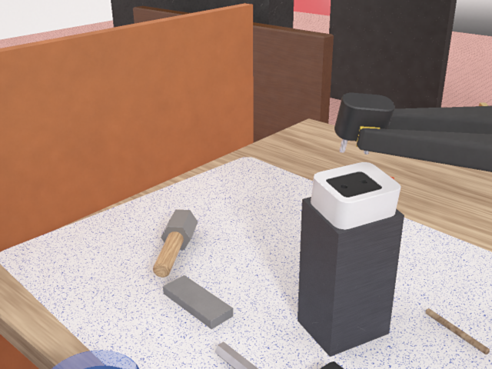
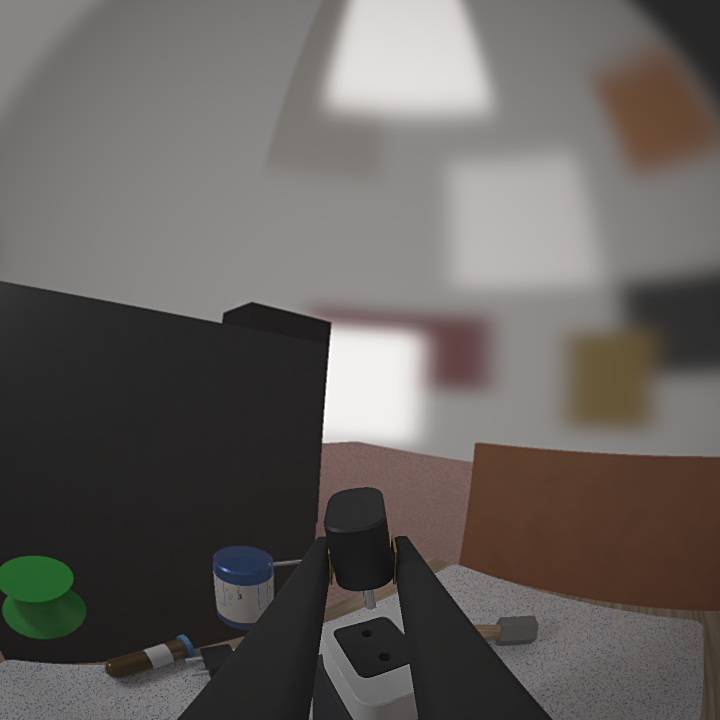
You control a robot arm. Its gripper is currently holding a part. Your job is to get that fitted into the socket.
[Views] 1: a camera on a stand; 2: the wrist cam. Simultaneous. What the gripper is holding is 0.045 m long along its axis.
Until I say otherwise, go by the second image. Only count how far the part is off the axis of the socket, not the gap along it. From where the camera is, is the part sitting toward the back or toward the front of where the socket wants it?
back
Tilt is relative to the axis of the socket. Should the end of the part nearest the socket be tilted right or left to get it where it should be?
left
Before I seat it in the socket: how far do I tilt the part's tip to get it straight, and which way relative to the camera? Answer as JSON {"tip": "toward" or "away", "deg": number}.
{"tip": "toward", "deg": 4}
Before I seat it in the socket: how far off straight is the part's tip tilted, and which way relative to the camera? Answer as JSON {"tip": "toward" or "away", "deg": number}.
{"tip": "away", "deg": 4}
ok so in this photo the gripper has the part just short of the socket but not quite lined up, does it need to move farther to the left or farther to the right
farther to the right
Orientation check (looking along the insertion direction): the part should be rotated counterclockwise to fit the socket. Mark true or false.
True
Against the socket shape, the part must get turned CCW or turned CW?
CCW
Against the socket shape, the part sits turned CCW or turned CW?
CW
